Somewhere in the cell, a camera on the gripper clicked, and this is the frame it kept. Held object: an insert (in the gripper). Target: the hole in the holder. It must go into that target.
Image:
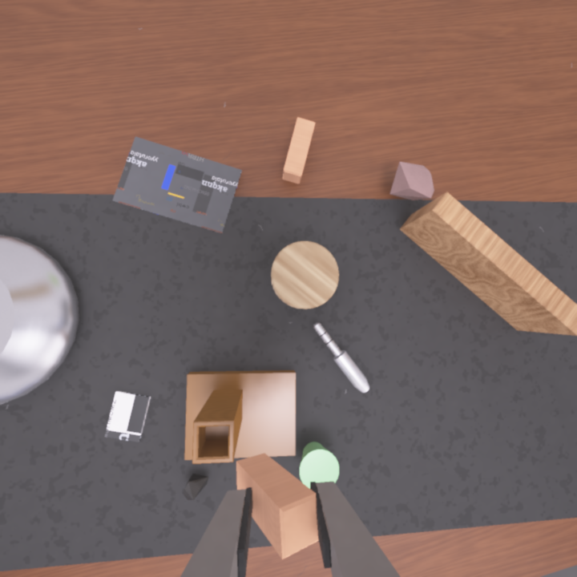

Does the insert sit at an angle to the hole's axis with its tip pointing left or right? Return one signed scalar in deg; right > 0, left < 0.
-22.0

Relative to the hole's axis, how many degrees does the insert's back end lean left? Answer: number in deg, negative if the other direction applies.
-22.0

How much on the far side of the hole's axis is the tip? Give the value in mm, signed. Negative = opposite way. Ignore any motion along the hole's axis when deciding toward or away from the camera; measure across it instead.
4.0

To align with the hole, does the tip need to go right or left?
Left

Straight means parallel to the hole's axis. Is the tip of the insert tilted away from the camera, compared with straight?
Yes

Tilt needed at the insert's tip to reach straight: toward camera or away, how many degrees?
Toward, 13.8°

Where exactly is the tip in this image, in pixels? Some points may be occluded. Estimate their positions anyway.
(250, 472)

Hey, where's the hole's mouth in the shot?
(213, 442)

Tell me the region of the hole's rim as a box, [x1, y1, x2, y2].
[197, 426, 228, 458]

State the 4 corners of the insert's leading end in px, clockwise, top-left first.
(237, 462), (262, 454), (263, 483), (238, 491)

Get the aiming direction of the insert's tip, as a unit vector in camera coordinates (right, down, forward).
[-0.49, 0.19, 0.85]

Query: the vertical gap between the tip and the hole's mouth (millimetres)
12.9

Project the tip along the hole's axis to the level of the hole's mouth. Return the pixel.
(252, 457)

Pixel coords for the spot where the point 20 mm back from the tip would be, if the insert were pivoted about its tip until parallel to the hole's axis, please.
(247, 503)
